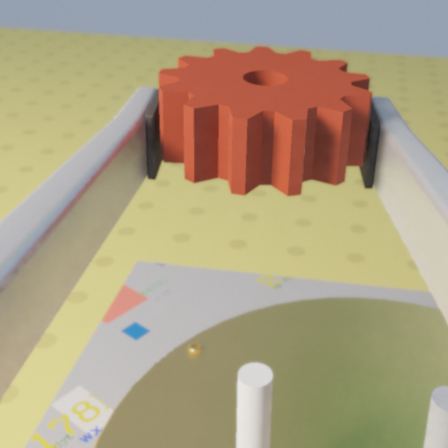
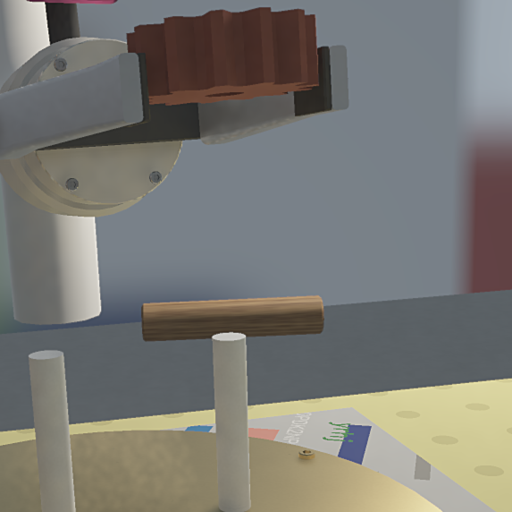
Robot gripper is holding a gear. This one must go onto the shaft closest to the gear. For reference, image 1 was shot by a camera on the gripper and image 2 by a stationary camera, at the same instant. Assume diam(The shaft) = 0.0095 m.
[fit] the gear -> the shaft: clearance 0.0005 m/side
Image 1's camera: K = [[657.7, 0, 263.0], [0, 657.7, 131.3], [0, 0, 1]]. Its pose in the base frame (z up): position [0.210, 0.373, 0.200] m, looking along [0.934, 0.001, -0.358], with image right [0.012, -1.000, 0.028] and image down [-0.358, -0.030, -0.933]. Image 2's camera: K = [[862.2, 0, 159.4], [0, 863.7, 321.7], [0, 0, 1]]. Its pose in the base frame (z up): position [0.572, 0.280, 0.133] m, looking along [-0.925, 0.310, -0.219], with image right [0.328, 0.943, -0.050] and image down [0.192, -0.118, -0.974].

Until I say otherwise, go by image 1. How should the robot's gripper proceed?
Swing the gear's top 3° farther from the camera, pivoting on its bottom. Shift the gear 2.6 mm closer to the camera. Then slide it straight on.
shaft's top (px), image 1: (255,374)
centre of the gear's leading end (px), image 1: (262,145)
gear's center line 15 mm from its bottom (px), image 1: (264,86)
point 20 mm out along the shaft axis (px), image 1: (257,313)
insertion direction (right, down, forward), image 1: [-0.03, 0.93, 0.36]
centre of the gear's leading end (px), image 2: (224,94)
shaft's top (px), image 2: (228,336)
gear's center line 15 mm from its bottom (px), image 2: (220,35)
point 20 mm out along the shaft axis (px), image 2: (226,266)
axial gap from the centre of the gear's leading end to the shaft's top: 66.3 mm
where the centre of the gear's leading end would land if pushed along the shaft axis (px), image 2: (232,338)
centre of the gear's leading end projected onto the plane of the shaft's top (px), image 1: (255,368)
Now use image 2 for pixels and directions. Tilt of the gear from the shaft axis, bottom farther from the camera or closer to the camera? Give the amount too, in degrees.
closer, 3°
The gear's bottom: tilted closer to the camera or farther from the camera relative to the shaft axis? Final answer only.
closer
